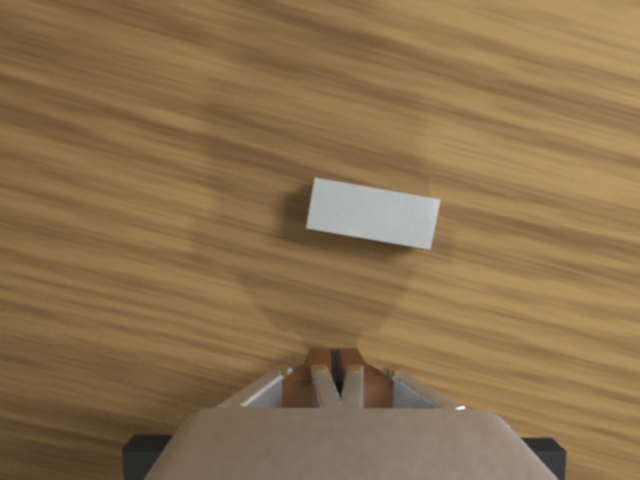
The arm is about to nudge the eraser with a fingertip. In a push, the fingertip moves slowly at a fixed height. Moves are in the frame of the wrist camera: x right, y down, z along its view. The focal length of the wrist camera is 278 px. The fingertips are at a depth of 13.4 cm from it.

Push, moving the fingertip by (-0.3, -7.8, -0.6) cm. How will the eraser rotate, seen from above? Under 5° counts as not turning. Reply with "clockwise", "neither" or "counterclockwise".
clockwise

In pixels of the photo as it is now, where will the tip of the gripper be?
(328, 203)

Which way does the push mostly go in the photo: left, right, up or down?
up

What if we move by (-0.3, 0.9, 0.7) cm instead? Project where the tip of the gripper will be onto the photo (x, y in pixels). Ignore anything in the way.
(327, 379)

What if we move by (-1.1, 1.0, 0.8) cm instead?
(311, 379)
